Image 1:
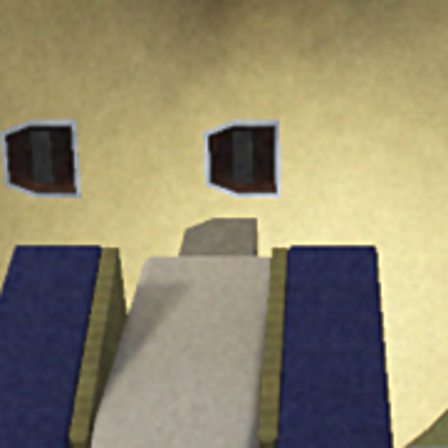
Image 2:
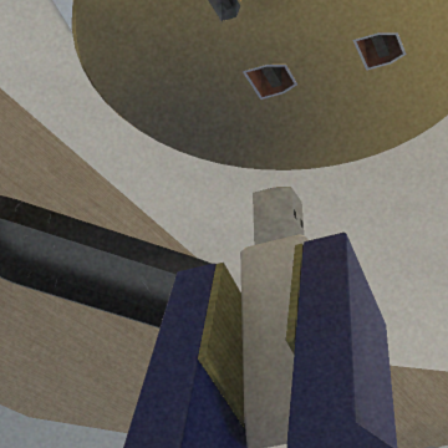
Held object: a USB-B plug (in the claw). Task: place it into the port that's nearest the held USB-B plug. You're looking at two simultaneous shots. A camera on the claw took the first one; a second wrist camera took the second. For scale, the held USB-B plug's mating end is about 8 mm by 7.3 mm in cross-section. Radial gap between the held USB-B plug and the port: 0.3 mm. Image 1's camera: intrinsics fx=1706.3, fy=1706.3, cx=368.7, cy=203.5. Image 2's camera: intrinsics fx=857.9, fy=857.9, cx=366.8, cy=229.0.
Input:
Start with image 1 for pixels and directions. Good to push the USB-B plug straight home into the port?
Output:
Yes. It's lined up and straight, so slide it straight in.
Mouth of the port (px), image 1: (242, 159)
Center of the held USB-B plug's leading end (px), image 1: (222, 253)
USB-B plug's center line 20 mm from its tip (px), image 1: (205, 339)
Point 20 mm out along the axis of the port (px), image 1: (229, 222)
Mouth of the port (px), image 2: (271, 80)
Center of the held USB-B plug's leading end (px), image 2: (278, 197)
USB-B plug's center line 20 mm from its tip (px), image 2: (283, 291)
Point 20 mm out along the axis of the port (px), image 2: (276, 158)
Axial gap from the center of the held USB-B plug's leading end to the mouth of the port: 29 mm
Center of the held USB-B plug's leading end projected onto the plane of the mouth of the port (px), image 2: (272, 80)
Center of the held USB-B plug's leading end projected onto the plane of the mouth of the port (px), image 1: (242, 158)
